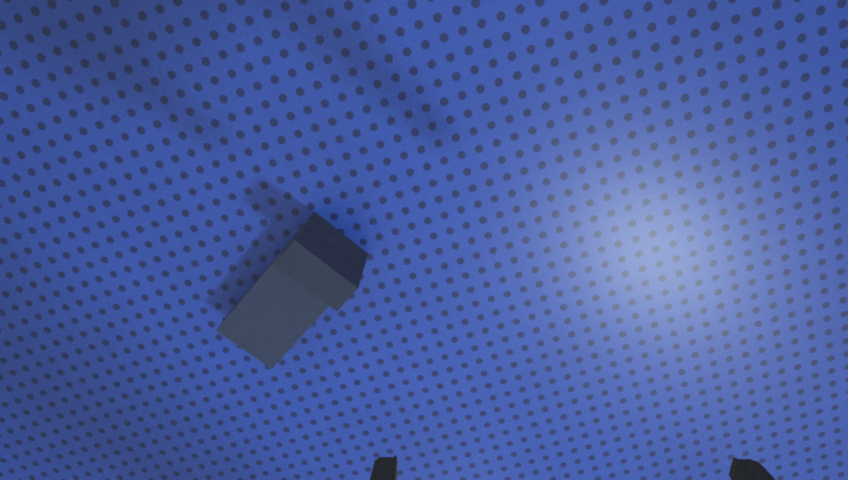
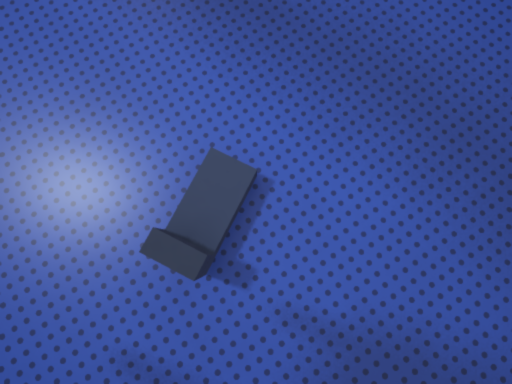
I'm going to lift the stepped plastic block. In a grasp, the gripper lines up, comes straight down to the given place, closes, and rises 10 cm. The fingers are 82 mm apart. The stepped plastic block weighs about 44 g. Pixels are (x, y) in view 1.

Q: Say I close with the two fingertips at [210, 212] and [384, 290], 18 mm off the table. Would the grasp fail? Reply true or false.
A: false

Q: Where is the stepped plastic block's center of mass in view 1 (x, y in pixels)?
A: [297, 287]
